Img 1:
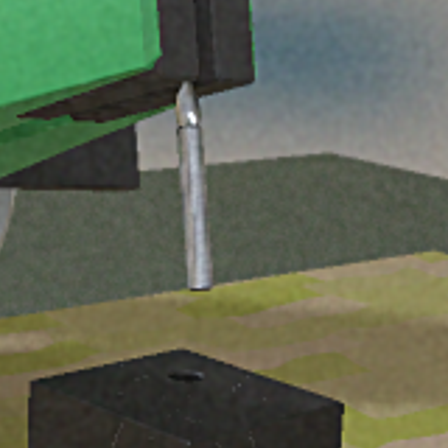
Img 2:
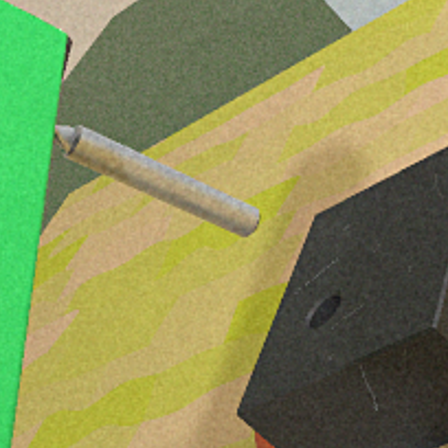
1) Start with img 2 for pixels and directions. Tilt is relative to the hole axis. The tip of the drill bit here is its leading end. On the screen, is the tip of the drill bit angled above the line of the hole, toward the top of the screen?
Yes

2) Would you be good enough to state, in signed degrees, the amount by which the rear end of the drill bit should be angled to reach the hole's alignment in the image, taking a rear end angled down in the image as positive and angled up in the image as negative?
-16°

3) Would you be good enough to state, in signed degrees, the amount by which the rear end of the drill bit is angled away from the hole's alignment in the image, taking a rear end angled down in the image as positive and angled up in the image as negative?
+16°

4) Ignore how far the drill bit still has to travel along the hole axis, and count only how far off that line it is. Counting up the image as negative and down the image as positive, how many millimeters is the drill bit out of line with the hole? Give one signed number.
-2 mm

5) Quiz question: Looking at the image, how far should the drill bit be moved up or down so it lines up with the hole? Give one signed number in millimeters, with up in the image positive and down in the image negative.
-2 mm

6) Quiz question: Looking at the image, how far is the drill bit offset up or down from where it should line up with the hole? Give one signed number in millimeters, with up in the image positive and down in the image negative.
+2 mm

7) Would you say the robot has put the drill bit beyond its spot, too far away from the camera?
Yes

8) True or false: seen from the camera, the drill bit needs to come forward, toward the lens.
True

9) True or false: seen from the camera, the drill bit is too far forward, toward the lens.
False

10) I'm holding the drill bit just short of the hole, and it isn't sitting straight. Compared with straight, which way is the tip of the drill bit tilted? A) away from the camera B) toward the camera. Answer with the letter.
A

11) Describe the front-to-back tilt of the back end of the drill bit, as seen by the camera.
Leaning toward the camera
